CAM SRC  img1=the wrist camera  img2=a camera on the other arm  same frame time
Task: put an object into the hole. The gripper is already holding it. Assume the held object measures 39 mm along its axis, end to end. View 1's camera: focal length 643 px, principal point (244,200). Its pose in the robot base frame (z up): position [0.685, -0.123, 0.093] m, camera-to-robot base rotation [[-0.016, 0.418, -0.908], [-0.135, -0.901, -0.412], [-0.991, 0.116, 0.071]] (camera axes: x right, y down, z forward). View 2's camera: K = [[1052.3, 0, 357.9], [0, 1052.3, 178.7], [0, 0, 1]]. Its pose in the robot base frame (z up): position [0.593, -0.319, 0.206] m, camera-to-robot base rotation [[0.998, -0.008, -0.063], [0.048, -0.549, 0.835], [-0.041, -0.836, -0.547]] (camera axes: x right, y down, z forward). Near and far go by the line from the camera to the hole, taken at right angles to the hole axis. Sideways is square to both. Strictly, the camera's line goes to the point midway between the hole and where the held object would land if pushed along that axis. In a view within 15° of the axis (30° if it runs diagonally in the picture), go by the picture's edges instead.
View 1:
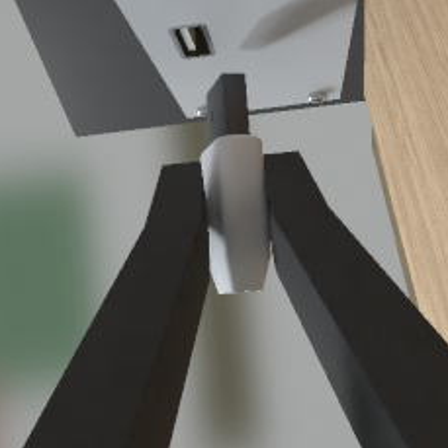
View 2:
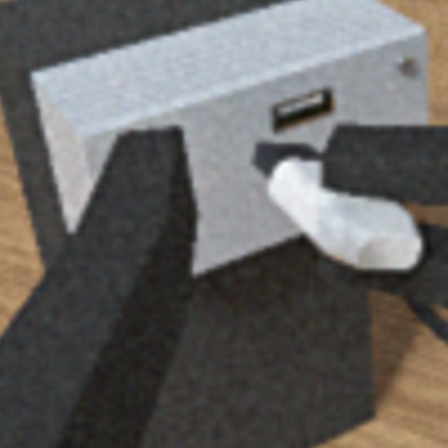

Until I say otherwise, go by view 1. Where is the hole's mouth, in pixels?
(193,42)

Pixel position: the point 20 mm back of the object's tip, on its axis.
(232,188)

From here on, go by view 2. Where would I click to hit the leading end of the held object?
(281,153)

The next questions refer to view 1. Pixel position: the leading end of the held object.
(224,83)

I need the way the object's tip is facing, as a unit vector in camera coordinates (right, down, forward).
[-0.08, -0.99, 0.15]

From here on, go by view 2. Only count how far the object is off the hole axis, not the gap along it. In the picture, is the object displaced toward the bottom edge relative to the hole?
Yes

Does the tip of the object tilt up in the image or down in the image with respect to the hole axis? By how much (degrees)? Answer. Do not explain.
0°

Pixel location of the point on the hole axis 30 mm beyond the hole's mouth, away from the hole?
(387,180)

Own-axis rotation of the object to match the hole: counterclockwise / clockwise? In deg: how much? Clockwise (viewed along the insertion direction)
22° counterclockwise

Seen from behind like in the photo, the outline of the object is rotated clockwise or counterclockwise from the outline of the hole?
clockwise

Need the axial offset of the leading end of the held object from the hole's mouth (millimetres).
5.4

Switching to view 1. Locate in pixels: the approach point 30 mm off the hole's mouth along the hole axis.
(208,208)

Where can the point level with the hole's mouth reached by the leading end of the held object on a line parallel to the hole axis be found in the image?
(222,56)

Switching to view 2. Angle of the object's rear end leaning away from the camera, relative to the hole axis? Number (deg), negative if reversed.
-2

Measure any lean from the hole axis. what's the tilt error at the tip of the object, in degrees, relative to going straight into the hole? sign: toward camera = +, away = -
-2°

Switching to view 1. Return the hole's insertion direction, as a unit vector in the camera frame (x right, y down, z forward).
[-0.10, -0.98, 0.17]

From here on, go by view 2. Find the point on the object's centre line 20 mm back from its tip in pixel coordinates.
(333,200)

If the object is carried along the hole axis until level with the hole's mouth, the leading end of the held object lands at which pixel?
(268,141)

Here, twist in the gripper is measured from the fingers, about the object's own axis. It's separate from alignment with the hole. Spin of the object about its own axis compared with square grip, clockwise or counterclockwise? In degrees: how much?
17° clockwise

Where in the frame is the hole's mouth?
(303,110)

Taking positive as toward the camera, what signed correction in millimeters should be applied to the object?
-1.4 mm

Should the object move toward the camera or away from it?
away

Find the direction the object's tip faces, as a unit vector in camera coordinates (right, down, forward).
[-0.50, -0.43, 0.75]
